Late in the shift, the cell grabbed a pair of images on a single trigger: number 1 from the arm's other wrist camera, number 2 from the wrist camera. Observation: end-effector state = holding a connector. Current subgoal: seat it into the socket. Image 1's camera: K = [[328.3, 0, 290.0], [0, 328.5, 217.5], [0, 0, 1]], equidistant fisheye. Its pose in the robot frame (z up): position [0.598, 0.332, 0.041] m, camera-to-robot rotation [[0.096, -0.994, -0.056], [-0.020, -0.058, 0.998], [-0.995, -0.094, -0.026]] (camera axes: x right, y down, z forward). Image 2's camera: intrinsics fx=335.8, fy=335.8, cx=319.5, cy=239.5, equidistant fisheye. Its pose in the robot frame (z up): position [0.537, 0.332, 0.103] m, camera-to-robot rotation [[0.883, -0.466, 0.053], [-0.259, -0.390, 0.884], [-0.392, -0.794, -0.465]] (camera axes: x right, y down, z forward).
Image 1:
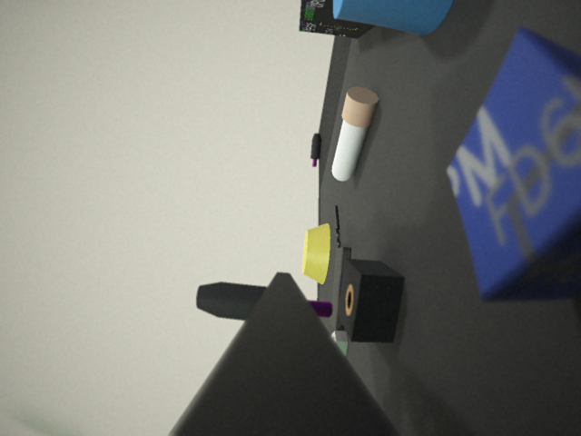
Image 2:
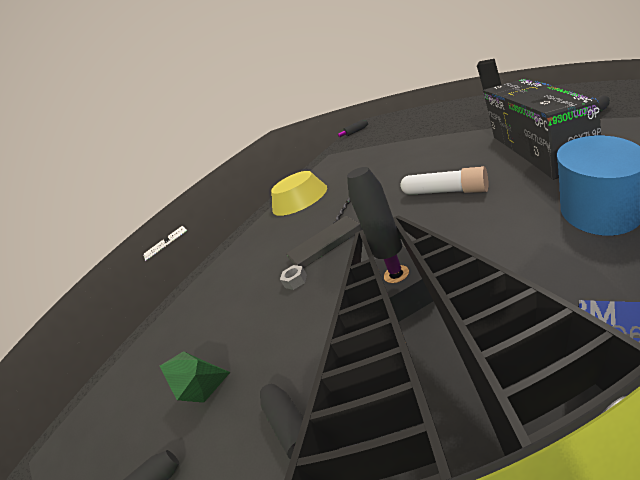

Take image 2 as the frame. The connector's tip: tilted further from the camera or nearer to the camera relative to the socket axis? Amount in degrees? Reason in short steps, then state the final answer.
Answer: If it were straight, the connector would be seen about 52° from end-on
It's seen about 52° from end-on
Its tail end leans 52 - 52 = 0°
So: 0°
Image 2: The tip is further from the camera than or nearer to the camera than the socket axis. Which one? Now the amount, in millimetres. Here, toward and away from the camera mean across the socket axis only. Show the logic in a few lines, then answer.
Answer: Image 2: tip at (395, 270), socket at (396, 273)
Image 1: tip at (331, 309), socket at (349, 300)
Let g be the gap along the axis, d the offset away from image 2's camera, and s the offset to the right in image 2
s ≈ 0.0 mm
In image 2 it looks 1.3 mm out along the axis: 0.79 g + 0.62 d = 1.3
In image 1 it looks 5.5 mm out along the axis: 0.97 g + 0.19 d - 0.12 s = 5.5
Solving: g = 7.0 mm, d = -6.8 mm
So: Nearer, 6.8 mm
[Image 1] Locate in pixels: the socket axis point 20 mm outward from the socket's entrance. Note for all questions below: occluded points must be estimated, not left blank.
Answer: (292, 295)
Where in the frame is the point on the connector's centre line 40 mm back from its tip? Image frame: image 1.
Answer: (209, 298)
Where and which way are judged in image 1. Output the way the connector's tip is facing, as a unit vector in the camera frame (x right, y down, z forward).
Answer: [1.00, 0.09, 0.03]
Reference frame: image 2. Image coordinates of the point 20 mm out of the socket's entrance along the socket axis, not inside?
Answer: (382, 235)
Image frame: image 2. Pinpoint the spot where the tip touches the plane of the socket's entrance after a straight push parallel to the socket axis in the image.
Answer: (399, 283)
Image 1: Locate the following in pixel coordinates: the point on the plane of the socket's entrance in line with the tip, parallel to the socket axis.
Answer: (352, 310)
